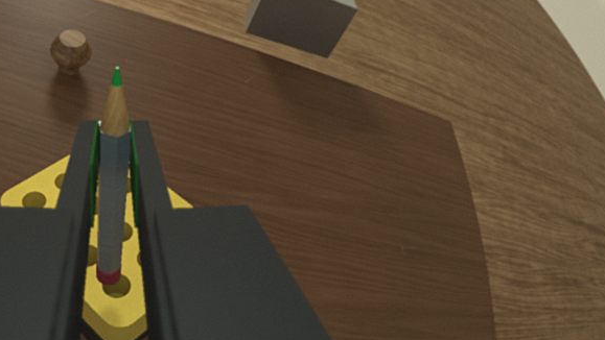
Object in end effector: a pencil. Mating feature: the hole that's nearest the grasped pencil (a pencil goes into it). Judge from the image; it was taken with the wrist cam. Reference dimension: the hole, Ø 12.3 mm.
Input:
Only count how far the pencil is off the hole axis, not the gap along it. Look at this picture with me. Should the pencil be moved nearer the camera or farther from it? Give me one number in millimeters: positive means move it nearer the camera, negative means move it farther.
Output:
-1.0 mm
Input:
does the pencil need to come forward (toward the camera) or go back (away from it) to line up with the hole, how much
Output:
back, 1.0 mm
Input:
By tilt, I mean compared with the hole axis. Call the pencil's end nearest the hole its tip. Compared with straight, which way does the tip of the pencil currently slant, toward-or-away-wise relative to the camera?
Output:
Toward the camera
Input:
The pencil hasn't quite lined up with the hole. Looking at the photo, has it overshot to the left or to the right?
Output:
It has overshot to the left.
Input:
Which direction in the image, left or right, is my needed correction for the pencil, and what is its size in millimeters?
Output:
Right, 3.4 mm
